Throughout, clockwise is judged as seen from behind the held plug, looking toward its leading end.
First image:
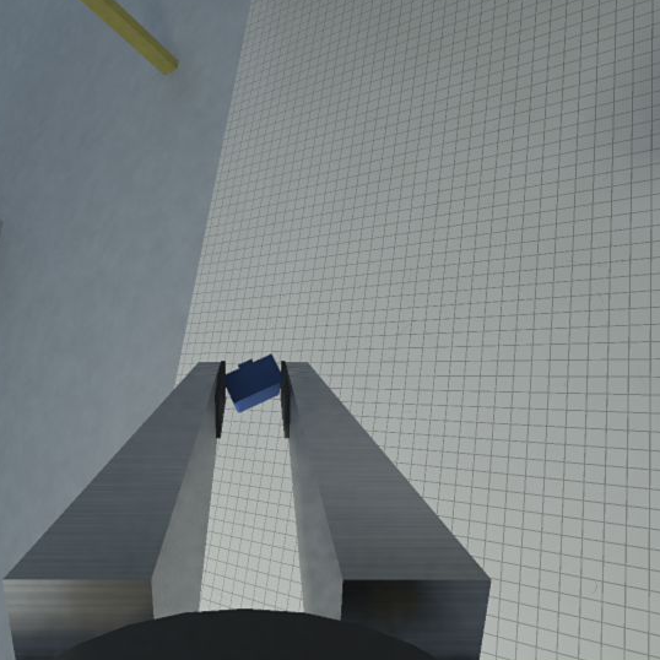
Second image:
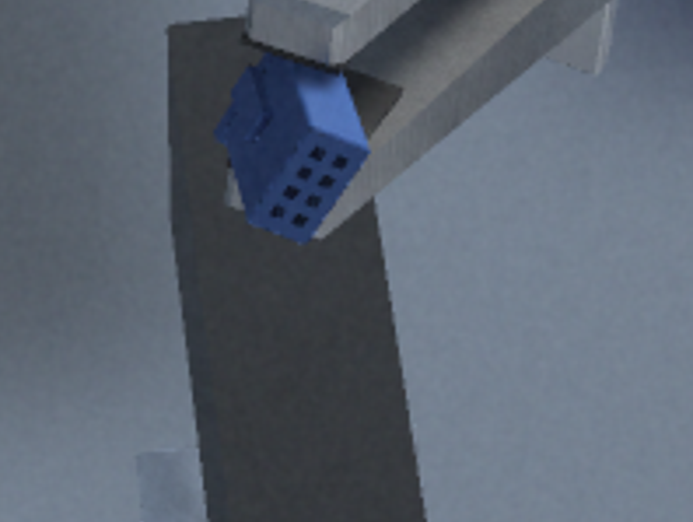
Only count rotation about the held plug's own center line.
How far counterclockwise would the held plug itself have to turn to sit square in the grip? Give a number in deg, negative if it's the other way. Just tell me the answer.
-25
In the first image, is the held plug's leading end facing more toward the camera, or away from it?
Away
